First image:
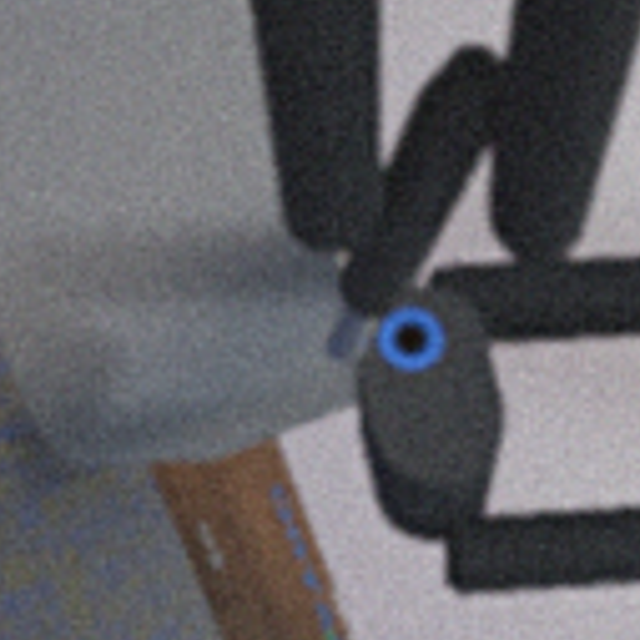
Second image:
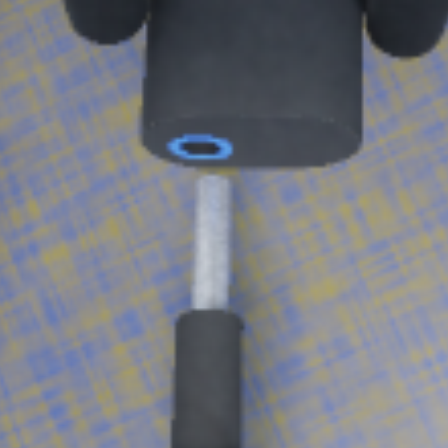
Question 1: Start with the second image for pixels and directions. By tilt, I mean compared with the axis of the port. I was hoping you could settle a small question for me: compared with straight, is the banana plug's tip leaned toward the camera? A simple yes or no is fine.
No
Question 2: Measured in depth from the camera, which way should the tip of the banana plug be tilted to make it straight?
Toward the camera
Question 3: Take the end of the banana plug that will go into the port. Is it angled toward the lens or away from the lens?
Away from the lens
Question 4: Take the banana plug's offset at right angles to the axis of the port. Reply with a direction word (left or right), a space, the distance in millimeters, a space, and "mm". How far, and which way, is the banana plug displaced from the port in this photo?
right 2 mm
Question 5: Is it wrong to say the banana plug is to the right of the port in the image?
No
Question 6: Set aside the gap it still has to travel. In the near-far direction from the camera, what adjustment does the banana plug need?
Move it nearer the camera.
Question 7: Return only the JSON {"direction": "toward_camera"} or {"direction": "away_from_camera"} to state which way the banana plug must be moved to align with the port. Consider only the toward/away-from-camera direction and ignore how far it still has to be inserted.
{"direction": "toward_camera"}
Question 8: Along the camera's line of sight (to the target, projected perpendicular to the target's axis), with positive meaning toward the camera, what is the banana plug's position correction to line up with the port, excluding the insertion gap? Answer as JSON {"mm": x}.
{"mm": 8}
